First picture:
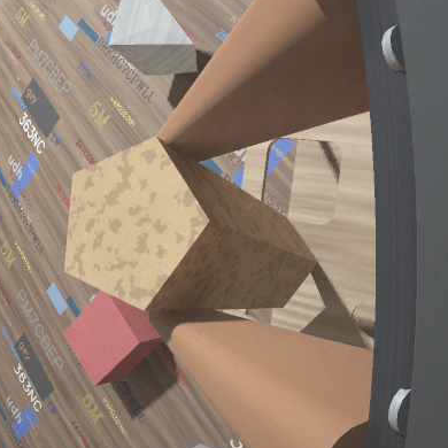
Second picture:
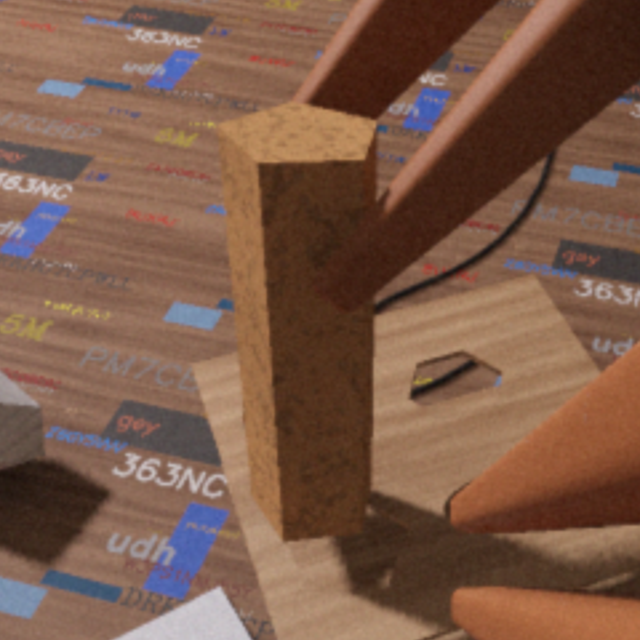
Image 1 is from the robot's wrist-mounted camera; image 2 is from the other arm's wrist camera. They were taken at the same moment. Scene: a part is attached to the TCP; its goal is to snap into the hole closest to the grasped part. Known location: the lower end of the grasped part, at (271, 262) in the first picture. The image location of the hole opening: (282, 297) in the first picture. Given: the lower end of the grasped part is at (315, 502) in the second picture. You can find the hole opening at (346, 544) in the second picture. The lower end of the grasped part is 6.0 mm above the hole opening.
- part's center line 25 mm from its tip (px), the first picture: (254, 257)
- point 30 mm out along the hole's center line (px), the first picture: (251, 305)
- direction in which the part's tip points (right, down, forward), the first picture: [0.50, 0.18, 0.85]
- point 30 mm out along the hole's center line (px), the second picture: (337, 486)
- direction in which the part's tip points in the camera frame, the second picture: [-0.07, 0.74, 0.67]
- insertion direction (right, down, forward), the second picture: [0.00, 0.60, 0.80]
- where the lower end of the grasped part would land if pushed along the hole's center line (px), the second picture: (317, 513)
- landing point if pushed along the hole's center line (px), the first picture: (277, 261)
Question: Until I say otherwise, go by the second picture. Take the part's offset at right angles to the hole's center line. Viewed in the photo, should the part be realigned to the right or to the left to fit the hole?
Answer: Right
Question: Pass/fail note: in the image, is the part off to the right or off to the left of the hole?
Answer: Off to the left
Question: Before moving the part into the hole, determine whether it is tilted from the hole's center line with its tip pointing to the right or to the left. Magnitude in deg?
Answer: 6 degrees left
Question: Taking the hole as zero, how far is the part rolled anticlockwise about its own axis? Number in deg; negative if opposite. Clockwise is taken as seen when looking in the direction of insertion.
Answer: 10
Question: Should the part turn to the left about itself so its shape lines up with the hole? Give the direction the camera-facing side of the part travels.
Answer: yes
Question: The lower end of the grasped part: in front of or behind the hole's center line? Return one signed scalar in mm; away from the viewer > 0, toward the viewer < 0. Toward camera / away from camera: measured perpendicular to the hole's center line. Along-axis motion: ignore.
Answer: 14
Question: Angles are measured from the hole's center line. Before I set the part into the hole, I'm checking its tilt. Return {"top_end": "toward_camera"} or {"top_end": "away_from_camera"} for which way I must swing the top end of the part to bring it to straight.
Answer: {"top_end": "toward_camera"}
